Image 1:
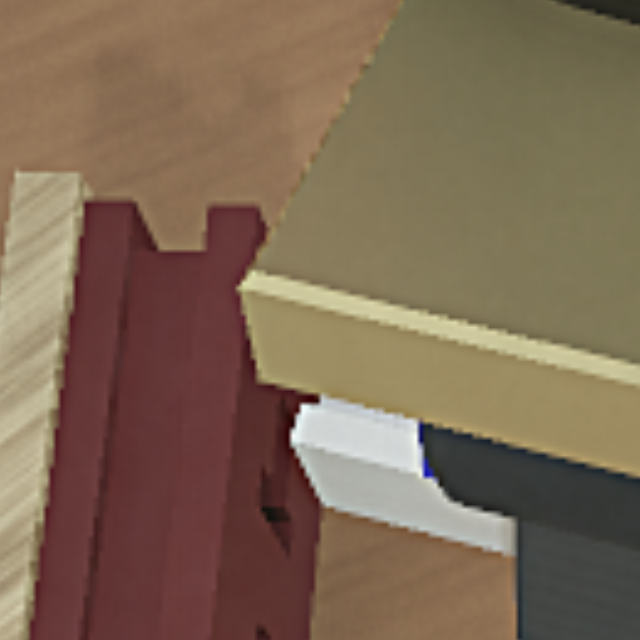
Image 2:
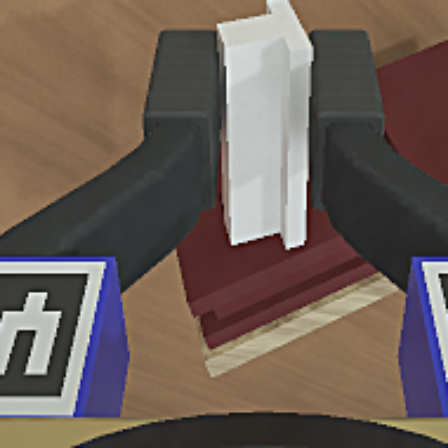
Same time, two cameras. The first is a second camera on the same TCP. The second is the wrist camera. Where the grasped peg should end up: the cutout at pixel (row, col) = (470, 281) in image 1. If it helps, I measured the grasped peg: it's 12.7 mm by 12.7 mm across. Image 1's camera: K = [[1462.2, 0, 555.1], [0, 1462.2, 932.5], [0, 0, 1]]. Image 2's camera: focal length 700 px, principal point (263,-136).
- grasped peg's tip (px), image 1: (329,410)
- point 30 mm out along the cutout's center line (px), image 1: (582,485)
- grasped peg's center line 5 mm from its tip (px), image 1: (381,424)
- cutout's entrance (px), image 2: (251,193)
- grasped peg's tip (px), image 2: (260,222)
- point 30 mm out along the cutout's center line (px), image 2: (215,90)
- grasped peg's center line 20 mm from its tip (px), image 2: (260,145)
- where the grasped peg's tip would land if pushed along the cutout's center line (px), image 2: (269,246)
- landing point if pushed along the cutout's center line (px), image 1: (249,406)

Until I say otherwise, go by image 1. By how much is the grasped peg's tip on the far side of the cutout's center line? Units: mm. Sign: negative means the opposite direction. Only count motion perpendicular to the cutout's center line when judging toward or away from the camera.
-11.2

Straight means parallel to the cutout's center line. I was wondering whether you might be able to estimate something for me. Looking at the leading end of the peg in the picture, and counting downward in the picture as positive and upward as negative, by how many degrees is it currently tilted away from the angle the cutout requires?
-11°

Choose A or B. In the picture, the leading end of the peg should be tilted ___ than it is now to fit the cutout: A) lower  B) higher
A
